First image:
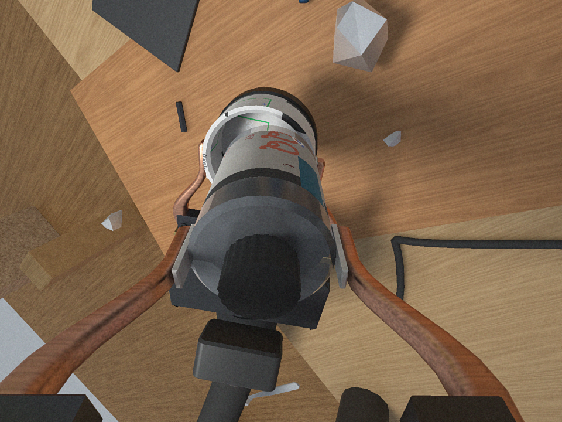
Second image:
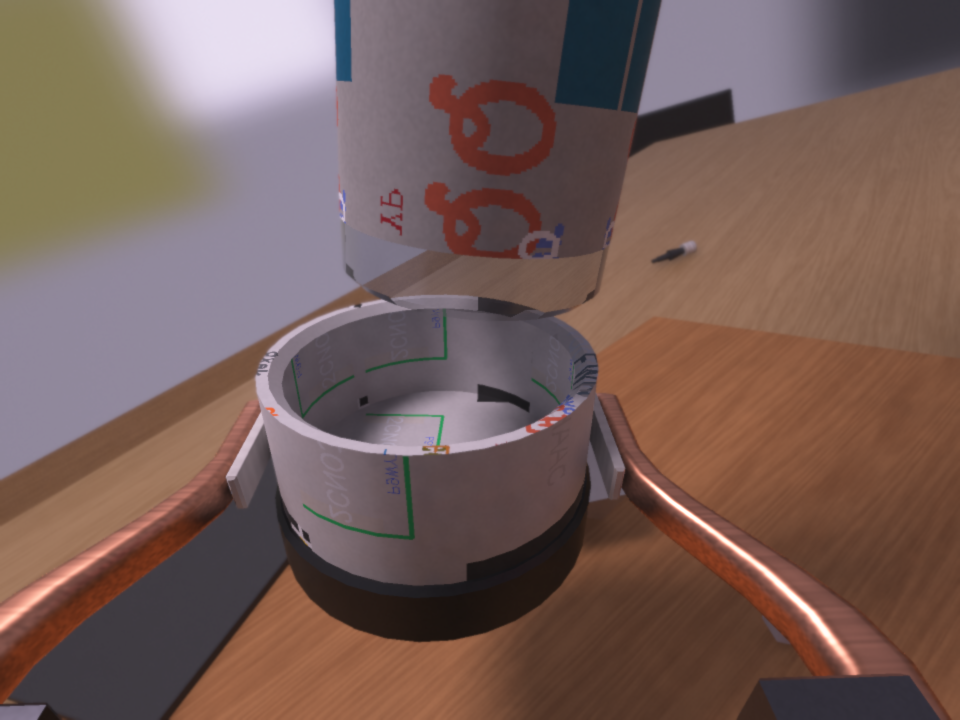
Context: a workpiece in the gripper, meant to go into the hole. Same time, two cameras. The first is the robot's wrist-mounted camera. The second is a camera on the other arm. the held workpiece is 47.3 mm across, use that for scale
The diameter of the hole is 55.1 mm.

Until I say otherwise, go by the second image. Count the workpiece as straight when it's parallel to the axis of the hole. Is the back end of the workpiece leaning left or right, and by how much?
Right, 5°
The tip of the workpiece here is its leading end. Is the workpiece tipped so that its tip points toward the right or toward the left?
Its tip points toward the left.
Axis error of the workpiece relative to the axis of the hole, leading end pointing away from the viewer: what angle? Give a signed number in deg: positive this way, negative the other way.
0
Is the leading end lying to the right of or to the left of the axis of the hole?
right
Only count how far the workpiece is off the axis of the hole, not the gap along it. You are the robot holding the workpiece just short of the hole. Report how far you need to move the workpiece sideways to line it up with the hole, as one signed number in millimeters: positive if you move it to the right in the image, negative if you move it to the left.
-8 mm
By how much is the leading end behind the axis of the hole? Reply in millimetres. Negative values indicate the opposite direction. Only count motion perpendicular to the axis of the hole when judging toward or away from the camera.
4
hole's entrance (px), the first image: [258, 164]
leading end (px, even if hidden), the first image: [269, 170]
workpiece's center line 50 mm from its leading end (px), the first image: [264, 229]
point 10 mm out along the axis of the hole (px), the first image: [255, 171]
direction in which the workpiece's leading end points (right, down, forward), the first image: [0.01, -0.55, 0.84]
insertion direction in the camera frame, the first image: [0.10, -0.54, 0.83]
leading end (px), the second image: [471, 275]
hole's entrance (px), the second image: [431, 352]
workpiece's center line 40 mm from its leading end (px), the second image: [495, 22]
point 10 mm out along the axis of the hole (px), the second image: [429, 303]
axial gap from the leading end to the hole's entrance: 14 mm
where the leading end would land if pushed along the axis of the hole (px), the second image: [472, 342]
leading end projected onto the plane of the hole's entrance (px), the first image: [273, 159]
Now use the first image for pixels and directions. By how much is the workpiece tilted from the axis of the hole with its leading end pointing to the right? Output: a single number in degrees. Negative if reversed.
-5
